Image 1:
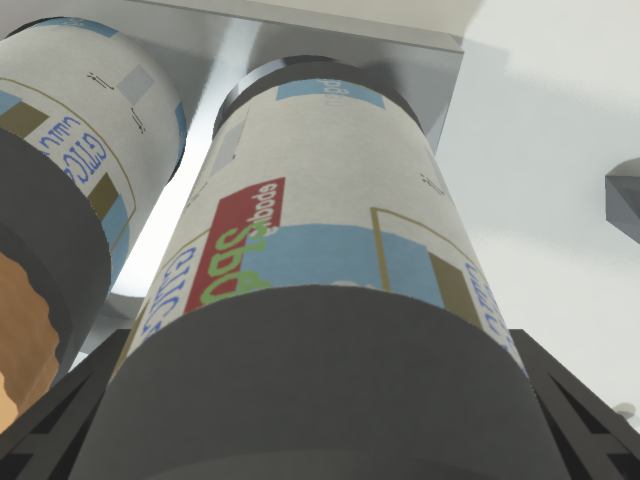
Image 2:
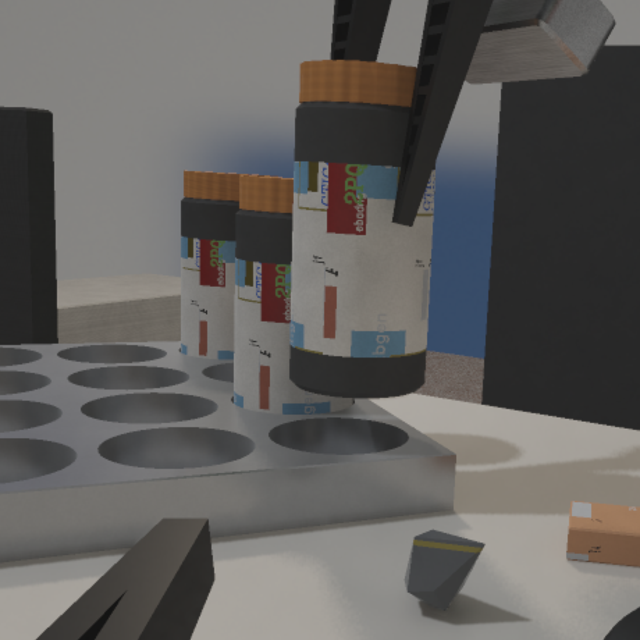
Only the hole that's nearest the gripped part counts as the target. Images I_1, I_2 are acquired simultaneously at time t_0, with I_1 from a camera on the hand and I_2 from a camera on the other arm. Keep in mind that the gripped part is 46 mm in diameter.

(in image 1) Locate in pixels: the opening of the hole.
[308, 153]

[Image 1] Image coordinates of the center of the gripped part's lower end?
[319, 166]

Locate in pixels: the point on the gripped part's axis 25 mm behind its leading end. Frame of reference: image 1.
[319, 225]

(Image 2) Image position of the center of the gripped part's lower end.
[357, 384]

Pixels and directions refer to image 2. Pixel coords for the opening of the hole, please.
[339, 434]

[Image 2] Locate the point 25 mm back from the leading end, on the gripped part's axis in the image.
[360, 312]

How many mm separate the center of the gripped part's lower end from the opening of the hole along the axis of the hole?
18.1 mm

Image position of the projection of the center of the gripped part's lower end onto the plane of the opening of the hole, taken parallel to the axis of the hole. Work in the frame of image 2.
[355, 435]

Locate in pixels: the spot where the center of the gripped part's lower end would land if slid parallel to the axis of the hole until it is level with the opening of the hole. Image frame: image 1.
[319, 135]

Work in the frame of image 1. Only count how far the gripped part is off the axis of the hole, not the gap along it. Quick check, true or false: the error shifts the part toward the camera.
True

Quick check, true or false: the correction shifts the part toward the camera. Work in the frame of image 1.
False
